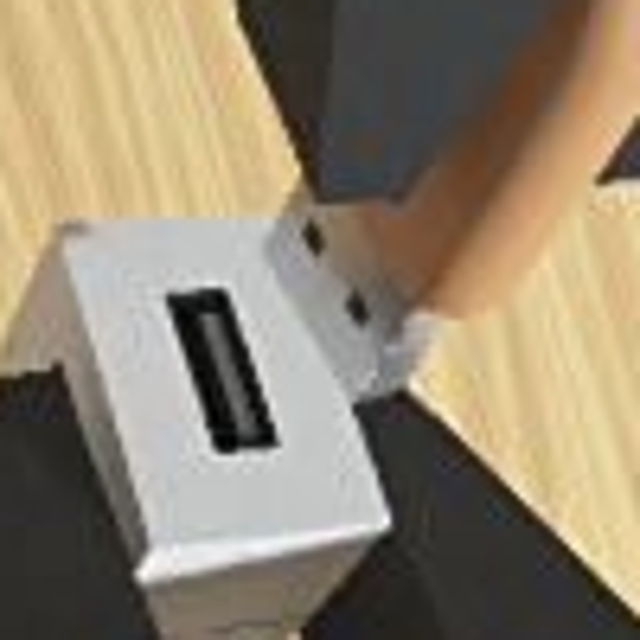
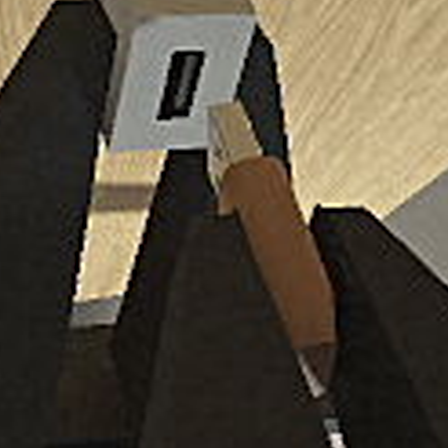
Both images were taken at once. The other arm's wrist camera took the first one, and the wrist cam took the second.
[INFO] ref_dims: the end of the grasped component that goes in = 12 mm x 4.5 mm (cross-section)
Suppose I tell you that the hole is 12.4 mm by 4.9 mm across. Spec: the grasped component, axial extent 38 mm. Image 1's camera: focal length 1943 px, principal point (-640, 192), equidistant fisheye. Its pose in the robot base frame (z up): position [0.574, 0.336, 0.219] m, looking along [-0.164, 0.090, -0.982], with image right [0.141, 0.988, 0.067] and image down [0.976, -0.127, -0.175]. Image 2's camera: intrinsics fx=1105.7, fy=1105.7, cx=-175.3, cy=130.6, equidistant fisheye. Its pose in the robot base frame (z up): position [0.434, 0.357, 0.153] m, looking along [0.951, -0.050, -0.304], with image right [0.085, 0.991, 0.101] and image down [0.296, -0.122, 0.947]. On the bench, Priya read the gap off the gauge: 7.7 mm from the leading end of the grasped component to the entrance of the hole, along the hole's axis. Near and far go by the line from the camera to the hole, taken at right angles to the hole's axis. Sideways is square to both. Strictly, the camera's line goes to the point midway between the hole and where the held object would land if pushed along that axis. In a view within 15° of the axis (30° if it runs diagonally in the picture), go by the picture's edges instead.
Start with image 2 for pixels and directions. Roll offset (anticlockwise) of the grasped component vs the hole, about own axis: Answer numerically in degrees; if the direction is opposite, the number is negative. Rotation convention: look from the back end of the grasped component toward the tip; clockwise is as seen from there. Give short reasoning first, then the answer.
Across its tip, its midline runs from (207, 136) to (238, 130)
Matched to the hole, that would run from (207, 134) to (238, 132)
So it's rolled about 12° anticlockwise
Answer: 12
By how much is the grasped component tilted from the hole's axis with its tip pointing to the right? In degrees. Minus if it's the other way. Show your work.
Tip at (223, 133)
30 mm back along its center line: (288, 314)
If it were straight, that would be at (294, 313)
The difference has a component of 5.9 px to the left
At about 8.46 px/mm, that's 5.9 / 8.46 = 0.7 mm
Its back end leans asin(0.7 / 30) = 1° that way, so its tip points to the right
Answer: 1
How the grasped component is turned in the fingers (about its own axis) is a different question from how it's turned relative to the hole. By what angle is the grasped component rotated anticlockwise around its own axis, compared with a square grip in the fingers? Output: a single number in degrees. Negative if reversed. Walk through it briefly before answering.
Across its tip, its midline runs from (207, 136) to (238, 130)
Square in the fingers, that would run from (207, 134) to (238, 132)
So it's rolled about 12° anticlockwise
Answer: 12
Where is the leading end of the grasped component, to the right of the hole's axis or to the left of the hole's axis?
Right
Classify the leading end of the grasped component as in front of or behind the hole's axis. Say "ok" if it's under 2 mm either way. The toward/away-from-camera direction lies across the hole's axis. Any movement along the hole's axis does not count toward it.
Behind
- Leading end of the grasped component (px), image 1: (330, 318)
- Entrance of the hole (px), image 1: (221, 368)
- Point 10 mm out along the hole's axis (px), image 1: (276, 276)
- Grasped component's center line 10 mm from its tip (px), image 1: (391, 220)
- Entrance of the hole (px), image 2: (180, 86)
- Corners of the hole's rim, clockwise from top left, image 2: (172, 51), (206, 50), (188, 118), (156, 120)
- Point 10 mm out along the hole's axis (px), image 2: (201, 137)
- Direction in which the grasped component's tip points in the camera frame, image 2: [-0.03, -0.70, 0.71]
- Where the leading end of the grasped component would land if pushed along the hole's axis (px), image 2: (206, 94)
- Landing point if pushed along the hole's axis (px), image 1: (286, 386)
